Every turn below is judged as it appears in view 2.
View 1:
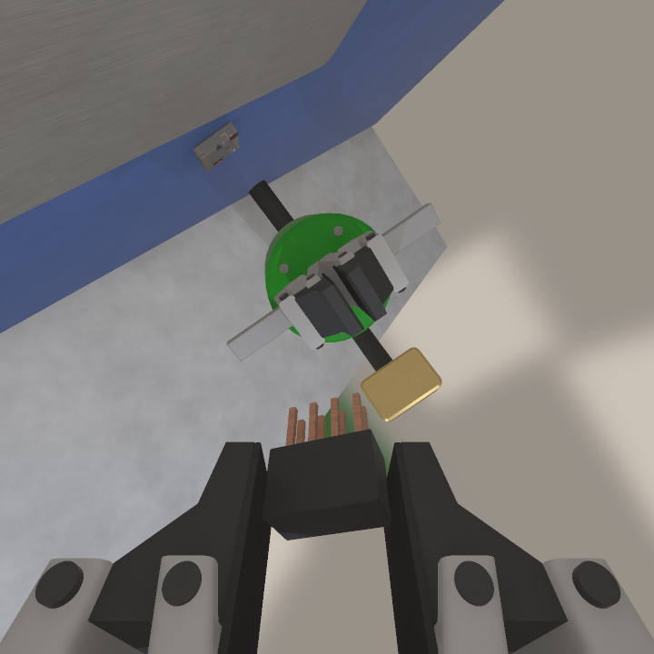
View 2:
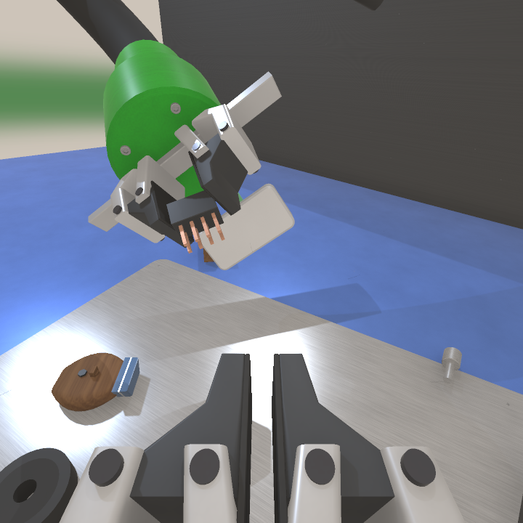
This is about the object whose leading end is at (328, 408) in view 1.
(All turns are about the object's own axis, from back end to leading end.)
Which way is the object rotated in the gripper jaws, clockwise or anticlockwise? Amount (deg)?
clockwise, 19°
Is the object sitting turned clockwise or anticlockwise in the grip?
clockwise
